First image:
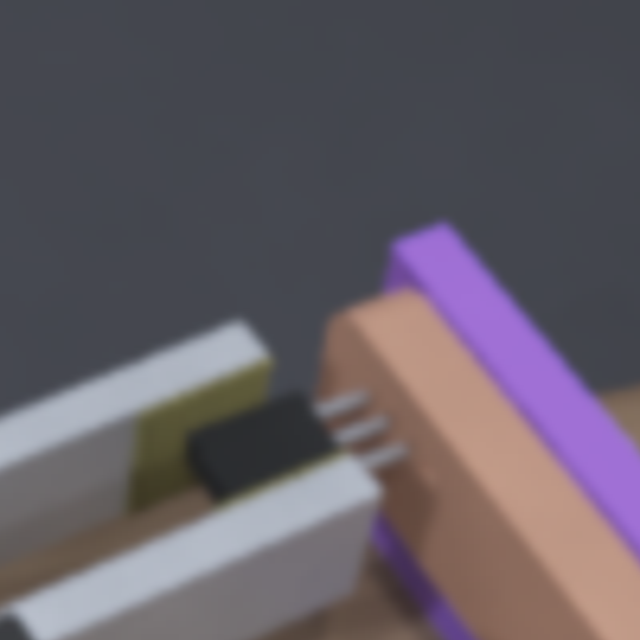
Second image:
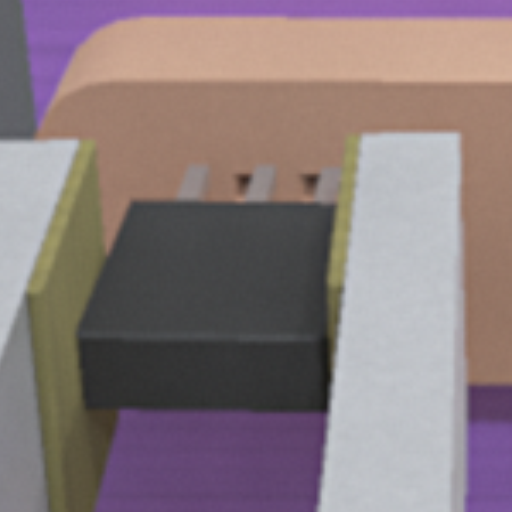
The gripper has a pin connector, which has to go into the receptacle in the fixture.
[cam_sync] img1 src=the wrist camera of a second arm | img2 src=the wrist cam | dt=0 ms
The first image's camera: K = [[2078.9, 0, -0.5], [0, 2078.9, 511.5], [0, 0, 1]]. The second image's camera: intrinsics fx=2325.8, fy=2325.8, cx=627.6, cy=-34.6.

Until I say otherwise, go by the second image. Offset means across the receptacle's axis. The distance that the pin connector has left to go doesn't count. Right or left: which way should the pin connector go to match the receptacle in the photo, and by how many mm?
Right, 3.9 mm
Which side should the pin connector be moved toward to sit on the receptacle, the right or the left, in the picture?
right
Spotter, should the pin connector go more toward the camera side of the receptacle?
No
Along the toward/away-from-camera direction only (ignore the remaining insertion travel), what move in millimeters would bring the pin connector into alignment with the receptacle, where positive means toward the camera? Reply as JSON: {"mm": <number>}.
{"mm": -1.3}
